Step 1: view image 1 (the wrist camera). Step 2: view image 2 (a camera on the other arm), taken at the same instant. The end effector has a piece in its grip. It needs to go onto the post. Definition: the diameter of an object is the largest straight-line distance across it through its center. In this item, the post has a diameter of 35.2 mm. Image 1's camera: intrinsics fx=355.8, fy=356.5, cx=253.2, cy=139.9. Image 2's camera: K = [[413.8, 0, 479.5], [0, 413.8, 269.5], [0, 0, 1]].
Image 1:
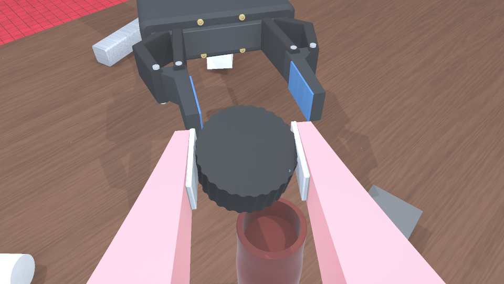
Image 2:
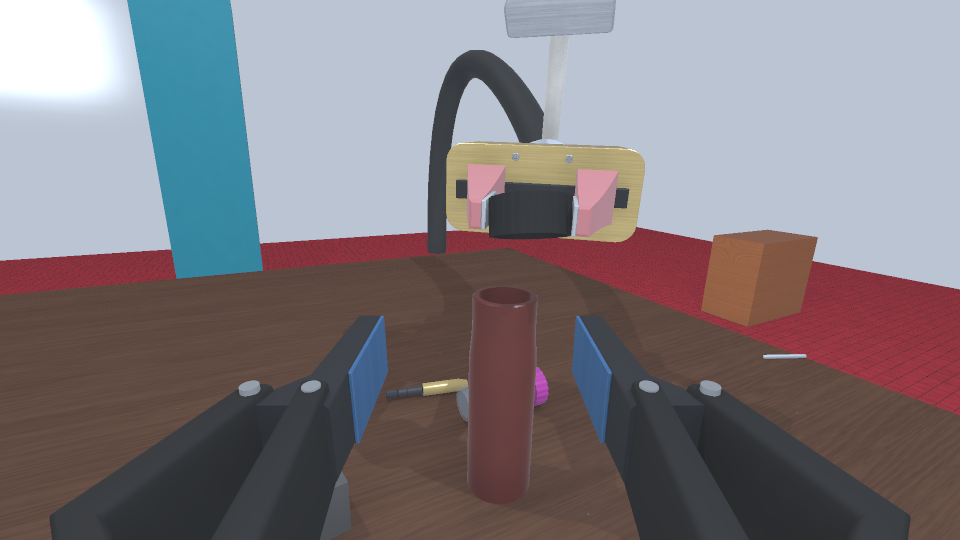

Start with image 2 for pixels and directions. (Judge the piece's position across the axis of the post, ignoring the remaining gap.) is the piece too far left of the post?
no

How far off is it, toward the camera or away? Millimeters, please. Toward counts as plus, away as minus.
+10.1 mm

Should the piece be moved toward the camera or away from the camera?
away from the camera

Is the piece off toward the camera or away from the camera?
toward the camera

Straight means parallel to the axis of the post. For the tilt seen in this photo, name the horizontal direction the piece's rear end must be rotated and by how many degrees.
Right, 3°

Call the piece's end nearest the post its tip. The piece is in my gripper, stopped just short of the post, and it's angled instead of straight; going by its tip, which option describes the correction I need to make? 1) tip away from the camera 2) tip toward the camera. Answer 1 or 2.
1

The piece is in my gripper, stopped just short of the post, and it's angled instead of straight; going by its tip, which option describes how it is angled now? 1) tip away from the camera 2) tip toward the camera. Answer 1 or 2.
2
